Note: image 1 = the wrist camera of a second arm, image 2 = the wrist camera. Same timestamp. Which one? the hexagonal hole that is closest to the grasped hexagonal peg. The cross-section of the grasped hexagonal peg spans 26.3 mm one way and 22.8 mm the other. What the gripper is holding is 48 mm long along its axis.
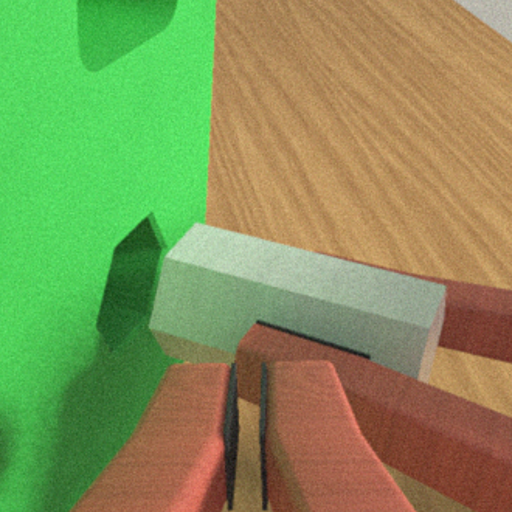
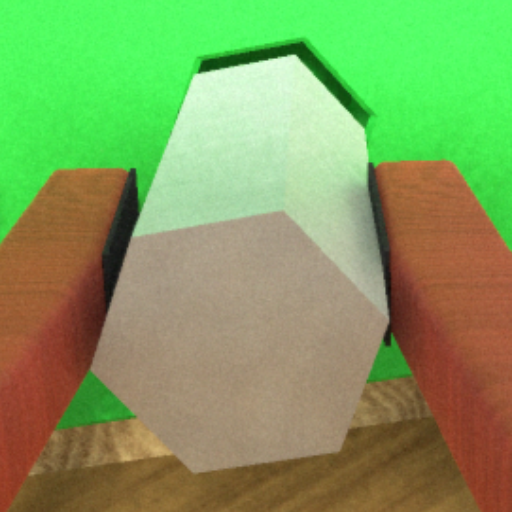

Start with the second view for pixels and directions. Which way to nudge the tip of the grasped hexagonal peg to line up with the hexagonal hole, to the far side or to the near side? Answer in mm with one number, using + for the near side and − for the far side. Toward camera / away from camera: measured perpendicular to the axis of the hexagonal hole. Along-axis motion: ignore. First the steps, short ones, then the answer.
The second view: tip at [263, 148], hexagonal hole at [269, 136]
The first view: tip at [181, 289], hexagonal hole at [134, 285]
Let g be the gap along the axis, d the offset away from the second view's camera, and s the offset to the right in the second view
s ≈ -0.7 mm
In the second view it looks 1.5 mm out along the axis: 0.36 g + 0.93 d + 0.01 s = 1.5
In the first view it looks 8.9 mm out along the axis: 0.92 g + 0.16 d + 0.35 s = 8.9
Solving: g = 10.4 mm, d = -2.4 mm
So: -2.4
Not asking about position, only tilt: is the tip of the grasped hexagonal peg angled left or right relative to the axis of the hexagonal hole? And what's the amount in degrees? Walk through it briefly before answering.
Tip at [263, 148]
30 mm back along its center line: [249, 252]
If it were straight, that would be at [257, 257]
The difference has a component of 7.8 px left
At about 9.85 px/mm, that's 7.8 / 9.85 = 0.8 mm
Its back end leans asin(0.8 / 30) = 2° that way, so its tip points right
So: Right, 2 degrees
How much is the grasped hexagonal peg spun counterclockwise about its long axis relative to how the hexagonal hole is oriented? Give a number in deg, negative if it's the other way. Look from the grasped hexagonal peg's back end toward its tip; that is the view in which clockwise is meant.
1
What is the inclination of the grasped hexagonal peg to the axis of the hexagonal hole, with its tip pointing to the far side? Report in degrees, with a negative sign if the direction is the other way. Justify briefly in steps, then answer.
Tip at [263, 148]
30 mm back along its center line: [249, 252]
If it were straight, that would be at [257, 257]
The difference has a component of 5.1 px to the near side
At about 9.02 px/mm, that's 5.1 / 9.02 = 0.6 mm
Its back end leans asin(0.6 / 30) = 1° that way, so its tip points to the far side
So: 1
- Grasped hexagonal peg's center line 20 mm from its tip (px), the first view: [278, 316]
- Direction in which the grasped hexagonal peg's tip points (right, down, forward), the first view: [-0.91, -0.23, 0.34]
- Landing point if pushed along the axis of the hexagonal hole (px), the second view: [265, 120]
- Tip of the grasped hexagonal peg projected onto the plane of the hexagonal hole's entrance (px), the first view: [133, 275]
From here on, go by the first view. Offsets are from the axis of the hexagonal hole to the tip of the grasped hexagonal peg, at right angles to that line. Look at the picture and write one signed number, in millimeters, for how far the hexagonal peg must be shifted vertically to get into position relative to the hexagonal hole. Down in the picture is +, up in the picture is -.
+1.8 mm
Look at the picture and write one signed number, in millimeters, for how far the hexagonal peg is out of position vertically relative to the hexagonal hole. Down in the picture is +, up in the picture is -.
-1.8 mm
